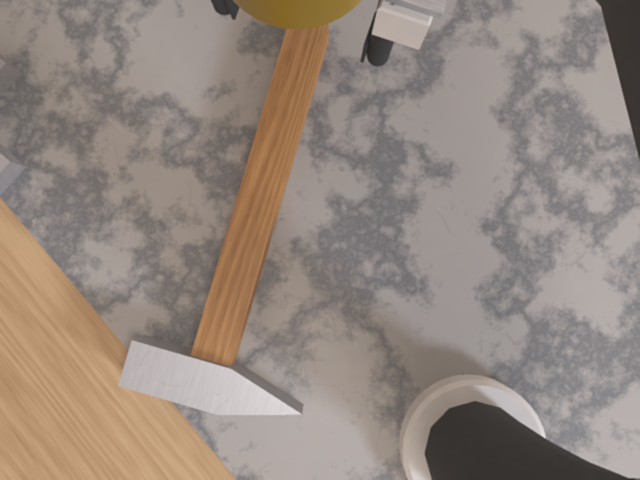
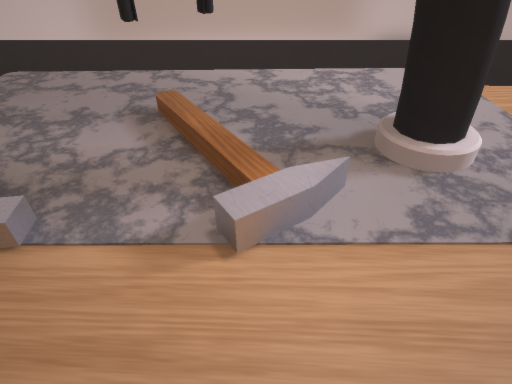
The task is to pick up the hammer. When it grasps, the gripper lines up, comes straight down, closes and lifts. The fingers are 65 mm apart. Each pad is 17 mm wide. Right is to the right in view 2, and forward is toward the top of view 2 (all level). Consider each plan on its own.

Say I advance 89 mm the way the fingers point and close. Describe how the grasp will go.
It swings in the fingers, since they grip too far from its center of mass.

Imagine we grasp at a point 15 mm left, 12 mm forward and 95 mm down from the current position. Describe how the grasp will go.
It swings in the fingers, since they grip too far from its center of mass.
